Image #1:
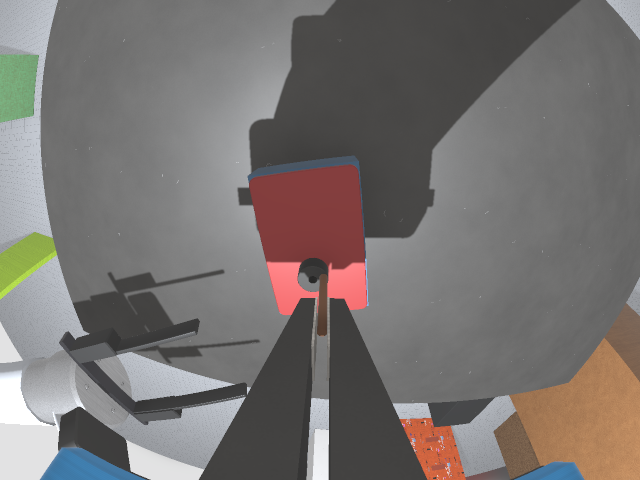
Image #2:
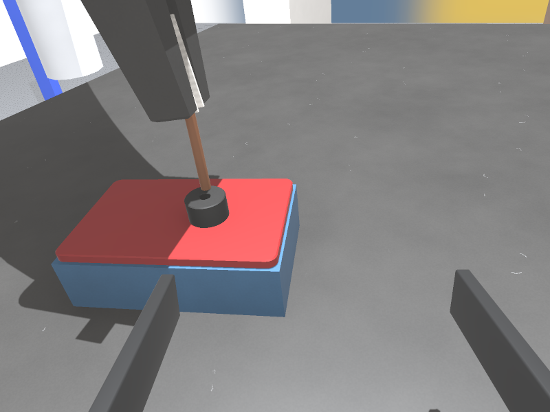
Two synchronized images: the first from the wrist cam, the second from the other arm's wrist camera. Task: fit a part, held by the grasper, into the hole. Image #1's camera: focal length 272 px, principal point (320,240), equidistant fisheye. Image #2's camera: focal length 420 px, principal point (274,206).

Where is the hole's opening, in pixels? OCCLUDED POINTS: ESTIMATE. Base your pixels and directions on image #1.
(312,279)
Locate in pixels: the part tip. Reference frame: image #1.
(323,277)
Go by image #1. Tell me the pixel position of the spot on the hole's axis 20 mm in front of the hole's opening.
(310,300)
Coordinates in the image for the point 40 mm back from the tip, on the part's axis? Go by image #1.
(322,323)
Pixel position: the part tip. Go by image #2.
(206,187)
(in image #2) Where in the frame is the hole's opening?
(204,196)
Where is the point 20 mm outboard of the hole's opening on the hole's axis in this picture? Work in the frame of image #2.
(195,155)
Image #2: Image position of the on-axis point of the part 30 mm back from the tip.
(192,125)
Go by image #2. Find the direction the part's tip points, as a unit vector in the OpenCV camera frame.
[0.10, 0.82, 0.57]
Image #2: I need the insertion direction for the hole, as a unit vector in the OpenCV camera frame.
[0.10, 0.82, 0.57]
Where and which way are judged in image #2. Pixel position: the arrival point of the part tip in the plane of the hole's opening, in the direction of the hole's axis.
(206,188)
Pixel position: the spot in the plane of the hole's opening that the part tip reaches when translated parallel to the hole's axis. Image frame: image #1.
(323,277)
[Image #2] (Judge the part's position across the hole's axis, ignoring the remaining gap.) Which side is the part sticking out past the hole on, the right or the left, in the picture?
right
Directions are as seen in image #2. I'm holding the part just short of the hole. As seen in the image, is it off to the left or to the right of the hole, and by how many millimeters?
To the right, 1.4 mm
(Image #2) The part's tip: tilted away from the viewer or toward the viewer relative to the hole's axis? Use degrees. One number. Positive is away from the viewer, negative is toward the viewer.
0
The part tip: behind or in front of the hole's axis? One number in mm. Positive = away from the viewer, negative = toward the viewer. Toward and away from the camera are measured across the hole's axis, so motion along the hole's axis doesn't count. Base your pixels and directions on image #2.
6.5
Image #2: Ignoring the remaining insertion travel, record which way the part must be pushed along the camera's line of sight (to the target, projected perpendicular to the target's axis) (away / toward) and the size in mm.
Toward, 6.5 mm
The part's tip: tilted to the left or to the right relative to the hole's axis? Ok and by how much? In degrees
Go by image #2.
0 degrees
